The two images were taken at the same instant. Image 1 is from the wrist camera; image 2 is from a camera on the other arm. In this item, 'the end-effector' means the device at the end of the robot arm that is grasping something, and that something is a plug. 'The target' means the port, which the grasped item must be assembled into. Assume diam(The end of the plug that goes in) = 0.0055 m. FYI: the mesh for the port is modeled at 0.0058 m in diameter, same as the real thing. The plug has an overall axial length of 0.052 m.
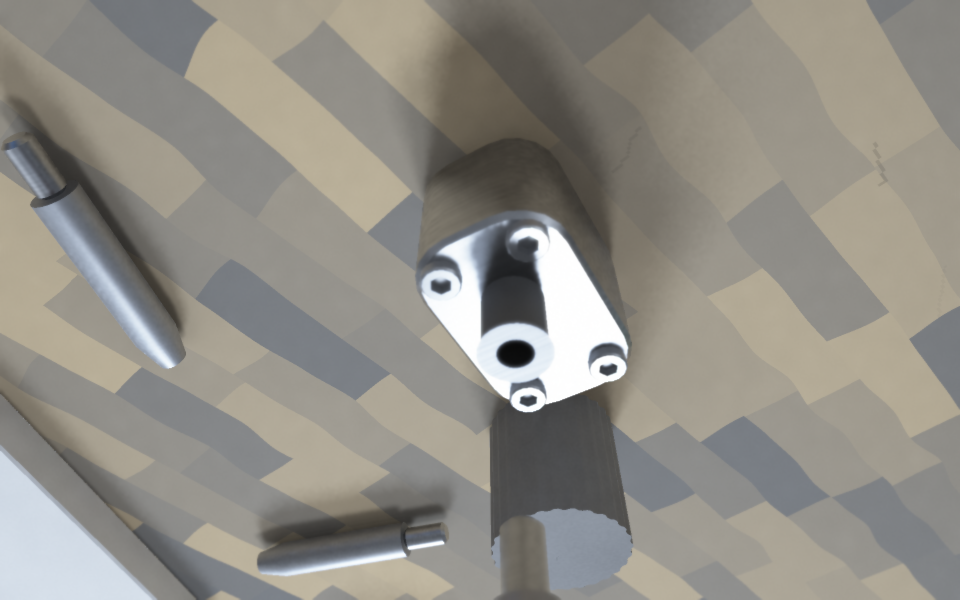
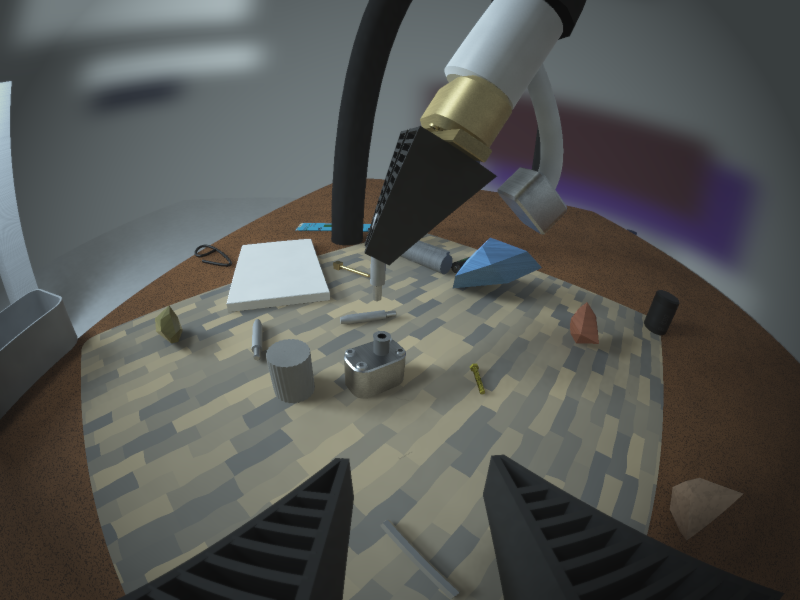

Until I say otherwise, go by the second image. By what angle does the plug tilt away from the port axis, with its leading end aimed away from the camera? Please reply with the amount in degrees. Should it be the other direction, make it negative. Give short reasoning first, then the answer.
Leading end at [376, 299]
20 mm back along its center line: [378, 268]
If it were straight, that would be at [378, 268]
The difference has a component of 0.0 px toward the camera
At about 0.7 px/mm, that's 0.0 / 0.7 = 0.0 mm
Its rear end leans asin(0.0 / 20) = 0° that way
Answer: 0

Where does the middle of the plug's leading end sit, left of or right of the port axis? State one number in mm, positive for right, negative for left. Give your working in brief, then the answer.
Leading end at [376, 299], port at [381, 336]
Gap along the axis ≈ 26.3 mm
Pushed straight in, it lands at [375, 336]
Its miss has a component of 6.5 px left
Scale that way ≈ 1.58 px/mm
Offset = 6.5 / 1.58 = 4.1 mm
Answer: -4.1

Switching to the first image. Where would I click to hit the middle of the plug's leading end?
[522, 524]

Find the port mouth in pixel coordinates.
[515, 353]

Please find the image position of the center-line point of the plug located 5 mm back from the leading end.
[523, 561]

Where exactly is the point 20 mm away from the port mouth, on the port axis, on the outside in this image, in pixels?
[521, 462]

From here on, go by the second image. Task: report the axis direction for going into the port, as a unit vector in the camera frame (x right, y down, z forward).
[-0.07, 0.87, 0.48]

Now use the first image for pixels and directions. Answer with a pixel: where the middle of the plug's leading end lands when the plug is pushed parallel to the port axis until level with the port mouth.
[514, 374]

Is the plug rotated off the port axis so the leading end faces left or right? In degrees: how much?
0°
